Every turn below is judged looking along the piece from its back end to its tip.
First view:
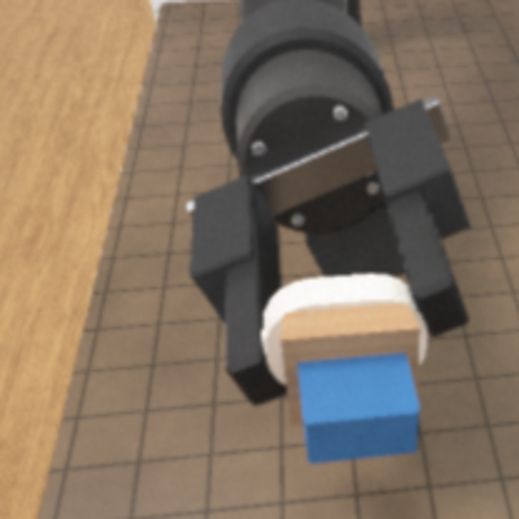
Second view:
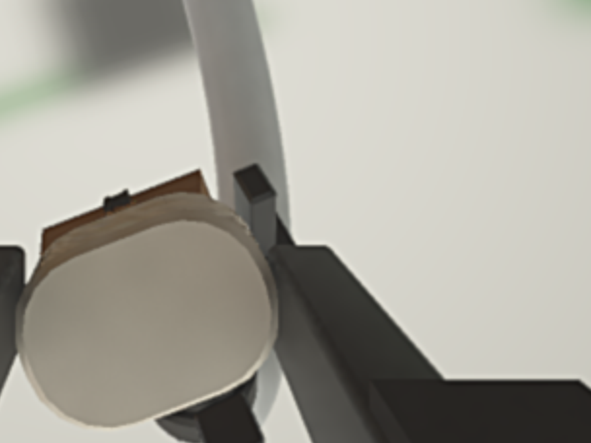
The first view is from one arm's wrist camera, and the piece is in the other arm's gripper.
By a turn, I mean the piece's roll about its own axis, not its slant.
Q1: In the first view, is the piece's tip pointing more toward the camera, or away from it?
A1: Toward
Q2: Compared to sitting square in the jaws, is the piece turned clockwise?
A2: No
